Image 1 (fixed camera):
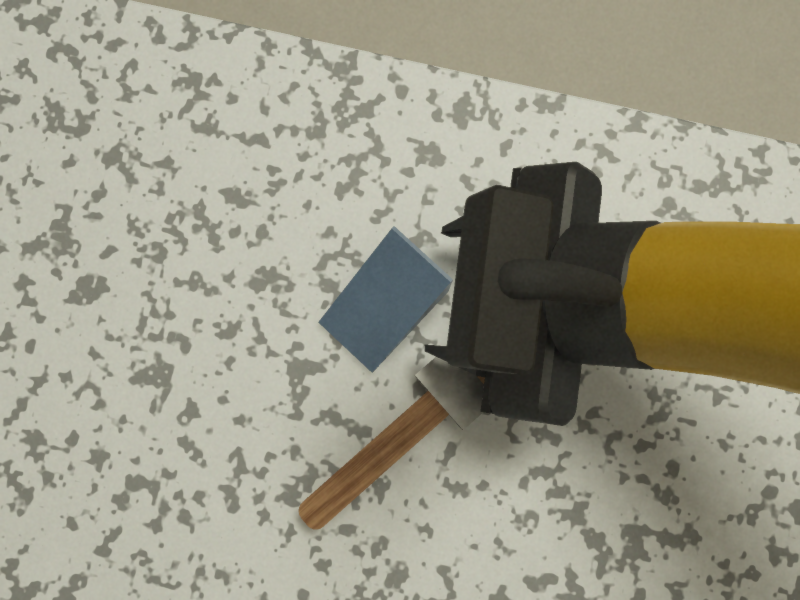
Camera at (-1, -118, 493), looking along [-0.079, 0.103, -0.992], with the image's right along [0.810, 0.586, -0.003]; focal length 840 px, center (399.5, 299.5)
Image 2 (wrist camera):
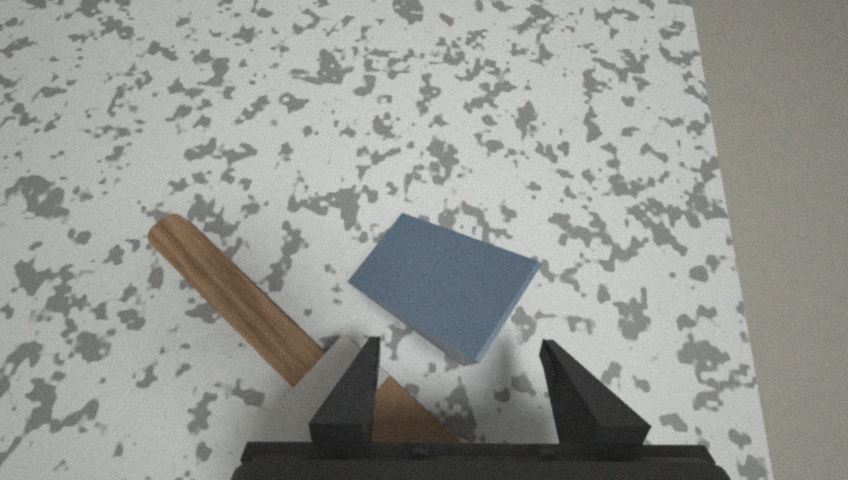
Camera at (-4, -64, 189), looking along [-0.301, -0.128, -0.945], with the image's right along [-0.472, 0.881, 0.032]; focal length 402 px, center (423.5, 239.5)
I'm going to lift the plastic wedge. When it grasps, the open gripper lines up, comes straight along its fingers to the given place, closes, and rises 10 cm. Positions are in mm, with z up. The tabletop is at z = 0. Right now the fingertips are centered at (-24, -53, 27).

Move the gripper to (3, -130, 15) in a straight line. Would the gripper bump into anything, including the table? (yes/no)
yes
